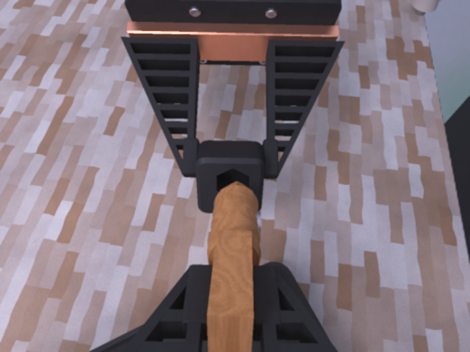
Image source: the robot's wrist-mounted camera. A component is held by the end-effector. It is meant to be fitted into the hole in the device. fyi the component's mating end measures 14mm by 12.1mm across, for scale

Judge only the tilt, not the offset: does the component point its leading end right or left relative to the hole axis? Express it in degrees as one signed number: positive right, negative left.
1
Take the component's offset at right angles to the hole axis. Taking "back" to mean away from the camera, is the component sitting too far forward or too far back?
too far forward
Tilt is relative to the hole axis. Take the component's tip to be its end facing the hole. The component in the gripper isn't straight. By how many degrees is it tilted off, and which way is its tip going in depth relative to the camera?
6°, tip away from the camera
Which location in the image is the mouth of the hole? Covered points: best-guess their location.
[232, 183]
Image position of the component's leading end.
[236, 187]
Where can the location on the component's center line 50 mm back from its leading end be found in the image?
[232, 282]
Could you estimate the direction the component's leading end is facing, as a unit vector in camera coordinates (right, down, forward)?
[0.03, -0.49, 0.87]
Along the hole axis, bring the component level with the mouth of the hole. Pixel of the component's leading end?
[237, 173]
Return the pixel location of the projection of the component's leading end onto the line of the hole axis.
[232, 198]
